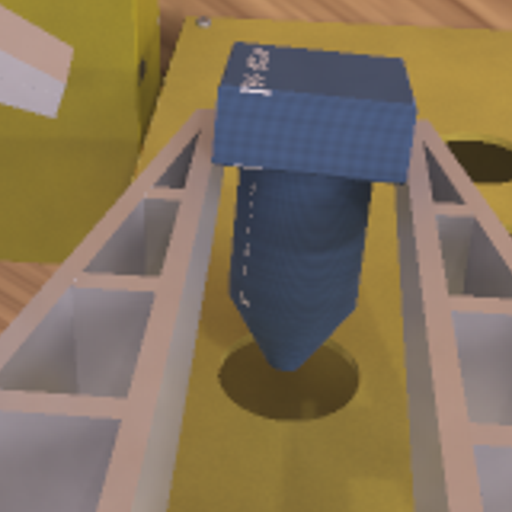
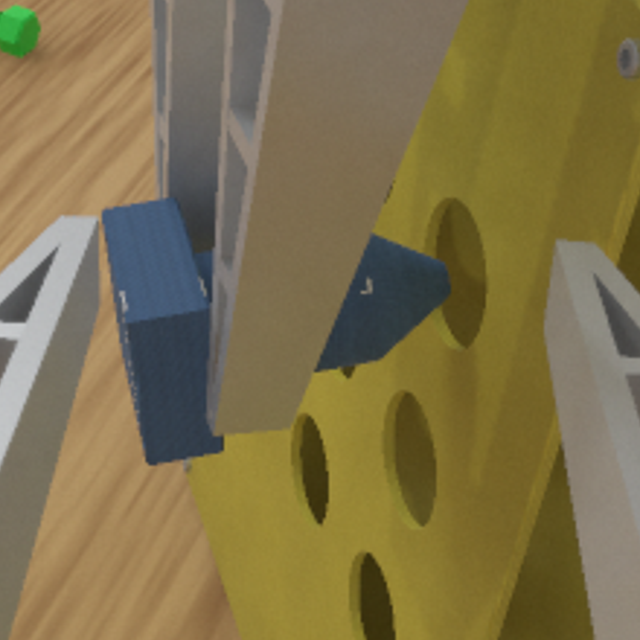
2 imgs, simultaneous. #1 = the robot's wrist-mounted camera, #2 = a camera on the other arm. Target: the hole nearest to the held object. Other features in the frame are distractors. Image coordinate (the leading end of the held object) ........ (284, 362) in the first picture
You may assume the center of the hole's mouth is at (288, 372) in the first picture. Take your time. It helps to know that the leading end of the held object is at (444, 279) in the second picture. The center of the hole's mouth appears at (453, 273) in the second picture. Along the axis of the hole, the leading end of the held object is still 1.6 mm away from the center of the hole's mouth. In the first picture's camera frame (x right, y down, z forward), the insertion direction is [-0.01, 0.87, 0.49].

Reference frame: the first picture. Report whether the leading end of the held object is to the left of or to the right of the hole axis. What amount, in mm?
Left, 0.7 mm
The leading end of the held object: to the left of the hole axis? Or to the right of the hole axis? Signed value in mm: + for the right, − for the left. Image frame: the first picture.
-0.7
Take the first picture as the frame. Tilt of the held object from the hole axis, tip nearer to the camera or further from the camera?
Nearer
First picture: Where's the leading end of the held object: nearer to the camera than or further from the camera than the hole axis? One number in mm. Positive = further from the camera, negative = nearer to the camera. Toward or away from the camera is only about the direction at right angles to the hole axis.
0.4
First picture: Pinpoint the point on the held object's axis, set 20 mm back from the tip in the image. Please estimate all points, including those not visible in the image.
(297, 246)
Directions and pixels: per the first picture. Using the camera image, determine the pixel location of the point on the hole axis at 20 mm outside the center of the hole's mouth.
(293, 268)
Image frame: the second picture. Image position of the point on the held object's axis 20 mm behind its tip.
(311, 303)
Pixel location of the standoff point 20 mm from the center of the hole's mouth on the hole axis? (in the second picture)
(324, 282)
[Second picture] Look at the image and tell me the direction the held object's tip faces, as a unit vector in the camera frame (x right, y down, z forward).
[0.98, -0.17, 0.10]
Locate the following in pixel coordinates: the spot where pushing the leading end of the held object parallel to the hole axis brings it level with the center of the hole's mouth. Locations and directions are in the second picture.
(454, 278)
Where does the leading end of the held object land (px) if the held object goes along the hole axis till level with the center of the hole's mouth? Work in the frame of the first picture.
(284, 370)
